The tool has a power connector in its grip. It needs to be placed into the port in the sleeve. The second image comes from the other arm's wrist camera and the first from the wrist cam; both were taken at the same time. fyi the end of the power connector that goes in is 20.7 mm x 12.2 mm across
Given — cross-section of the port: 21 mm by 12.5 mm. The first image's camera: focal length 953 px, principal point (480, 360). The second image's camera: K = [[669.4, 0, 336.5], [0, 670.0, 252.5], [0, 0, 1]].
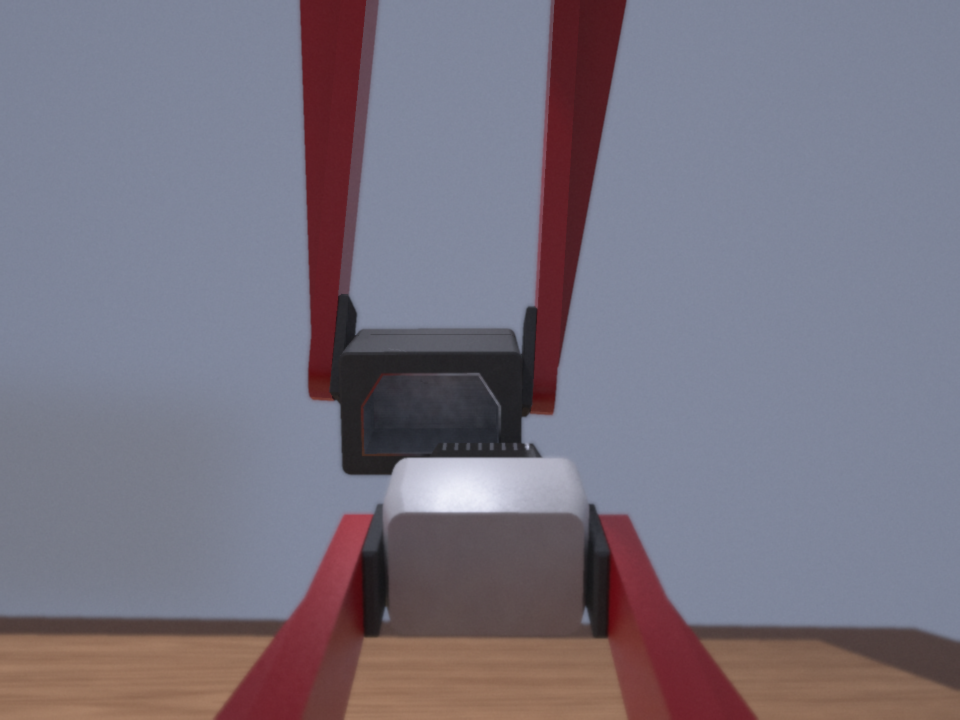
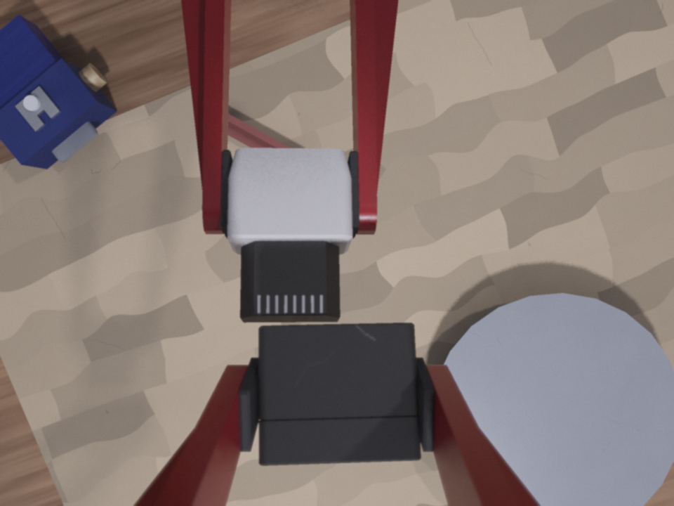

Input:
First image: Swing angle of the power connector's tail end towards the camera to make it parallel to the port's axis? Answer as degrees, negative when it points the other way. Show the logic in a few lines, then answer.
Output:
If it were straight, the power connector would be seen about 18° from end-on
It's seen about 19° from end-on
Its tail end leans 19 - 18 = 1° away from the camera, so its tip points towards the camera
=> 1

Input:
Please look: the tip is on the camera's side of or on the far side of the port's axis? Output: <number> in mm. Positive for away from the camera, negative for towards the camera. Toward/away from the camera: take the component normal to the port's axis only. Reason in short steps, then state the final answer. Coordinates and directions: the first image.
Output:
The first image: tip at (485, 480), port at (431, 414)
The second image: tip at (290, 319), port at (334, 329)
Let g be the gap along the axis, d the offset away from the first image's camera, and s the offset to the right in the first image
s ≈ 9.1 mm
In the first image it looks 8.5 mm out along the axis: 0.25 g + 0.96 d - 0.12 s = 8.5
In the second image it looks 2.3 mm out along the axis: 1.0 g - 0.09 d = 2.3
Solving: g = 3.1 mm, d = 9.2 mm
=> 9.2

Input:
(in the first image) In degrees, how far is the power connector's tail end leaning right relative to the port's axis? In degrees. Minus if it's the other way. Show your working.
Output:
Tip at (485, 480)
30 mm back along its center line: (485, 558)
If it were straight, that would be at (489, 556)
The difference has a component of 3.0 px left
At about 8.1 px/mm, that's 3.0 / 8.1 = 0.4 mm
Its tail end leans asin(0.4 / 30) = 1° that way, so its tip points right
=> -1

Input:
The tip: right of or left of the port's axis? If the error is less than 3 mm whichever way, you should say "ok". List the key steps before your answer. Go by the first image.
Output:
Tip at (485, 480), port at (431, 414)
Gap along the axis ≈ 3.2 mm
Pushed straight in, it lands at (485, 474)
Its miss has a component of 57.8 px right
Scale that way ≈ 6.39 px/mm
Offset = 57.8 / 6.39 = 9.0 mm
=> Right
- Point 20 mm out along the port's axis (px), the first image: (424, 451)
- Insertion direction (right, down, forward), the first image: [-0.01, -0.19, 0.98]
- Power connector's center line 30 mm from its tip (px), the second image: (290, 181)
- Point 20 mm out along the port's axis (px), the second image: (331, 228)
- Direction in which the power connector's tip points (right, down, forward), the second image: [0.01, 0.98, -0.22]
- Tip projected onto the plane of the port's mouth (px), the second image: (290, 334)
